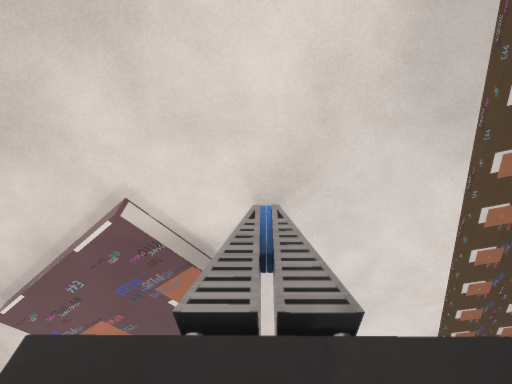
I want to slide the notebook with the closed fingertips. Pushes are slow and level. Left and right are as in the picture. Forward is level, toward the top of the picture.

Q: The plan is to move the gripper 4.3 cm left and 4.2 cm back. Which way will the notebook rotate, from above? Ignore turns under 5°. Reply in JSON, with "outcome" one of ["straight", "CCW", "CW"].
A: {"outcome": "straight"}
